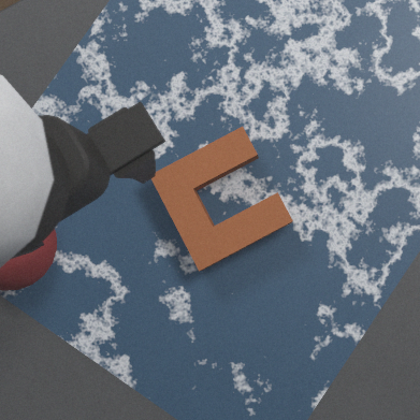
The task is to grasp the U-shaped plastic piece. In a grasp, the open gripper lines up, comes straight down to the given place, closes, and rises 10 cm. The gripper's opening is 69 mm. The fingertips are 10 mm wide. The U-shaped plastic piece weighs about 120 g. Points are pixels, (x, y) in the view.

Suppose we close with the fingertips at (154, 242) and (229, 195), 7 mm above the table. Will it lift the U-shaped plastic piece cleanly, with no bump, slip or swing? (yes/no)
yes
